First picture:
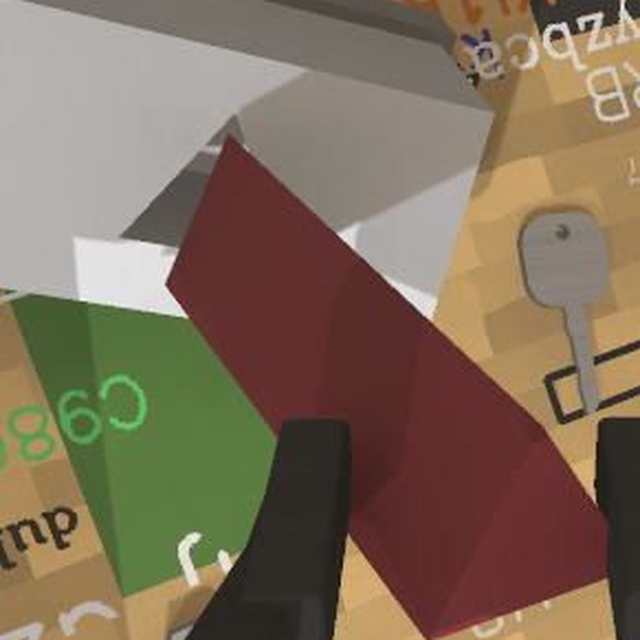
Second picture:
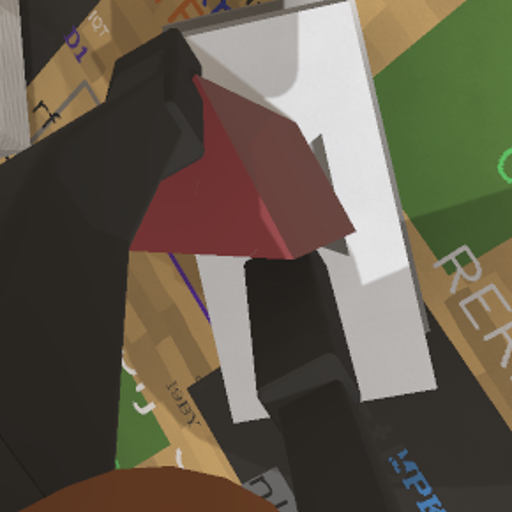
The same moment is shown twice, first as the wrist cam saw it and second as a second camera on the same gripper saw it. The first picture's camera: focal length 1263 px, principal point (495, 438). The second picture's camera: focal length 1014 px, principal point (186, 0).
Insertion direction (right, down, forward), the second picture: [0.13, -0.03, 0.99]
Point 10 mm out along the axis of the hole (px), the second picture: (298, 210)
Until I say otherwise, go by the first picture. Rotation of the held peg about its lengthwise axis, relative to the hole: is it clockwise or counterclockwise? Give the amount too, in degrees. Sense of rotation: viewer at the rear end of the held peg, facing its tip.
Counterclockwise, 17 degrees
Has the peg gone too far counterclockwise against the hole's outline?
Yes
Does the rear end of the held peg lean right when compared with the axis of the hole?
Yes
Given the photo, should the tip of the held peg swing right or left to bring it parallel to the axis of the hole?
Right
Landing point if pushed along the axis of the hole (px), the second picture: (295, 187)
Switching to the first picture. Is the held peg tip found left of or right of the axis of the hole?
Right
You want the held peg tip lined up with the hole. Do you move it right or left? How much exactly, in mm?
Left, 3.6 mm
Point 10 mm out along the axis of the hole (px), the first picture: (219, 228)
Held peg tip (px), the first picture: (238, 224)
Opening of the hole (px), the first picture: (215, 207)
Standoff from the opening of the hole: 6.7 mm
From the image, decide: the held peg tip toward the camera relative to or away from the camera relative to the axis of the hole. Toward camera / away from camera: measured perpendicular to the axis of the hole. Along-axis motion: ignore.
Away
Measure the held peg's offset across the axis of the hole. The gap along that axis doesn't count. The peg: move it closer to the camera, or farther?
Closer
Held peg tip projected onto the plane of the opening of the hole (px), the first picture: (235, 211)
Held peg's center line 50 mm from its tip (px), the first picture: (343, 337)
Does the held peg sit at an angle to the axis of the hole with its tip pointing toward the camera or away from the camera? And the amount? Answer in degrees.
Toward, 1 degree
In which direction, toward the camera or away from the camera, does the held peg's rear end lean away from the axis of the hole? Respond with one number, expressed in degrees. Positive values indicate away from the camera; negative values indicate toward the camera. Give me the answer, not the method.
1
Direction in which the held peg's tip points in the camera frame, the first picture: [-0.48, -0.48, 0.74]
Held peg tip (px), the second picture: (295, 193)
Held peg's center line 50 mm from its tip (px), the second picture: (261, 192)
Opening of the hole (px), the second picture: (299, 201)
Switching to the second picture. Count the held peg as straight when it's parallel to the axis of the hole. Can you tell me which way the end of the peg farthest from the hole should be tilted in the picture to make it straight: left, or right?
Right
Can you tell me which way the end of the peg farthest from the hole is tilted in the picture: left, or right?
Left
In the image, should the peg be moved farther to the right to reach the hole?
Yes
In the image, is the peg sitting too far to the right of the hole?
No
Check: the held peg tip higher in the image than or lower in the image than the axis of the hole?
Higher
